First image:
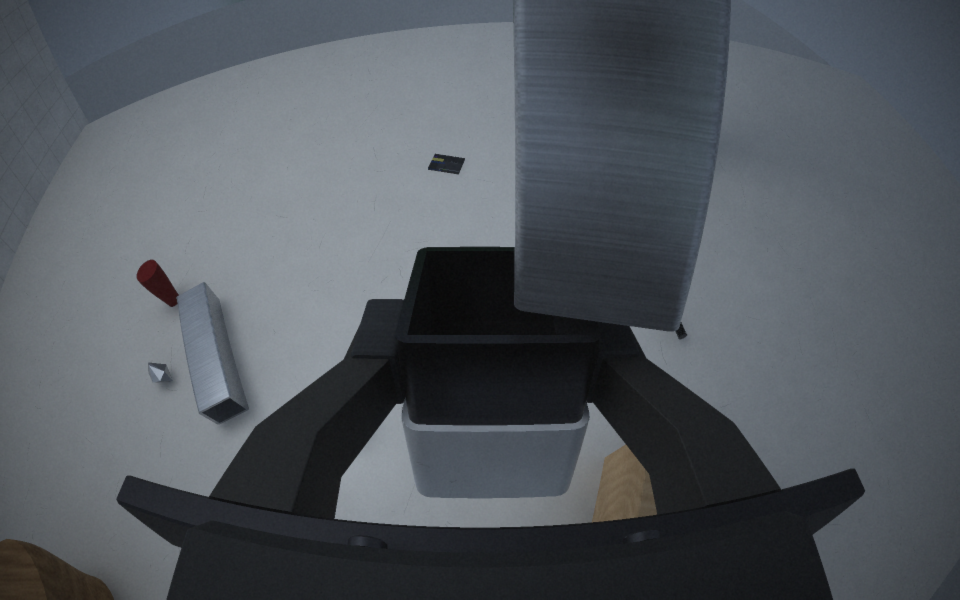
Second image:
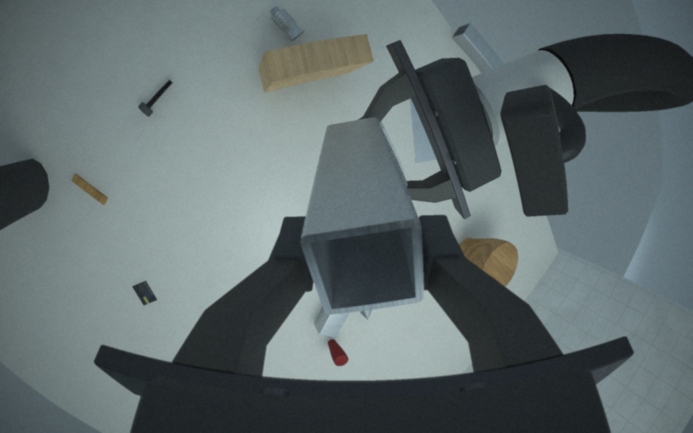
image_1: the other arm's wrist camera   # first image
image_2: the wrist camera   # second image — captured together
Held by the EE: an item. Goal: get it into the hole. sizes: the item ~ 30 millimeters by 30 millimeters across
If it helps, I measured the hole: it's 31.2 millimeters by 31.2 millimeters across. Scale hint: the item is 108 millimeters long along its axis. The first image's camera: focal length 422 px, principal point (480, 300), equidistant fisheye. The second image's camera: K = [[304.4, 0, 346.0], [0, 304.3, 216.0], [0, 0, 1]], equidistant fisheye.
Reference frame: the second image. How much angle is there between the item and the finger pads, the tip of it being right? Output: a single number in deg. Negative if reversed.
-1
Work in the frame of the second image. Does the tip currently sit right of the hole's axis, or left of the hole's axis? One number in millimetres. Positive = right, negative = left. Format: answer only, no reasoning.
-6.9
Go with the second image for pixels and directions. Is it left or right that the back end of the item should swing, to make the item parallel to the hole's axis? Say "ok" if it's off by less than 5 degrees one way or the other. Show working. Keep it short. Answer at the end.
Tip at (356, 145)
50 mm back along its center line: (359, 181)
If it were straight, that would be at (357, 178)
The difference has a component of 1.3 px right
At about 2.34 px/mm, that's 1.3 / 2.34 = 0.6 mm
Its back end leans asin(0.6 / 50) = 1° that way, so its tip points left
Answer: ok
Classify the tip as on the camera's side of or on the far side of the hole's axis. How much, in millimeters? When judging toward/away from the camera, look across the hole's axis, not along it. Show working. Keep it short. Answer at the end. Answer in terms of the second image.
The second image: tip at (356, 145), hole at (371, 174)
The first image: tip at (600, 278), hole at (496, 286)
Let g be the gap along the axis, d the offset away from the second image's camera, and s the offset to the right in the second image
s ≈ -6.9 mm
In the second image it looks -17.8 mm out along the axis: 0.37 g + 0.93 d + 0.05 s = -17.8
In the first image it looks 2.2 mm out along the axis: 0.85 g + 0.15 d - 0.5 s = 2.2
Solving: g = 2.0 mm, d = -19.6 mm
Answer: Camera's side, 19.6 mm
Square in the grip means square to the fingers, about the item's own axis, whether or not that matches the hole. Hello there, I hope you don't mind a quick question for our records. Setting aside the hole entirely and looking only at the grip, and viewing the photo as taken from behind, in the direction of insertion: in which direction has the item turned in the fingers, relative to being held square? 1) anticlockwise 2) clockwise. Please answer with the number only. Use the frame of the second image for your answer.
1
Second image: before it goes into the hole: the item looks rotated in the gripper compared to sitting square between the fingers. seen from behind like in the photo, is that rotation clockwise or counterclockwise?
counterclockwise
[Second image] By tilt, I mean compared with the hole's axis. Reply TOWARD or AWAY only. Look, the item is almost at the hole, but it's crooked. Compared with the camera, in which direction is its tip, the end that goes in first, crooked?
TOWARD
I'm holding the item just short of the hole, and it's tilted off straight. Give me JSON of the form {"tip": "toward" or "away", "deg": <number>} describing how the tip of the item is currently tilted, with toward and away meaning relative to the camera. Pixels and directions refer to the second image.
{"tip": "toward", "deg": 2}
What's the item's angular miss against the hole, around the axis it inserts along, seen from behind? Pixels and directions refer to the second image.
17 degrees clockwise
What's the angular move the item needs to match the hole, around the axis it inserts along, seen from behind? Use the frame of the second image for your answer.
17 degrees counterclockwise
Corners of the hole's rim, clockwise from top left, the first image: (426, 251), (561, 251), (589, 334), (407, 334)
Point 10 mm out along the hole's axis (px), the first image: (497, 240)
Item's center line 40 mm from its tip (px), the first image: (618, 71)
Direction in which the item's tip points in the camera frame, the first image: [0.03, 0.83, 0.55]
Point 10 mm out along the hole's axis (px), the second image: (372, 180)
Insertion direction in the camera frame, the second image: [0.02, -0.49, 0.87]
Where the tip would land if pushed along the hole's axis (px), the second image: (356, 144)
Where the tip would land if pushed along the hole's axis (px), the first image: (599, 287)
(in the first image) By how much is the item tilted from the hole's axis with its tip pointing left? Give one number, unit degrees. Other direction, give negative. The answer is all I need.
-2
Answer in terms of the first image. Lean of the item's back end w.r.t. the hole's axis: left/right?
Left
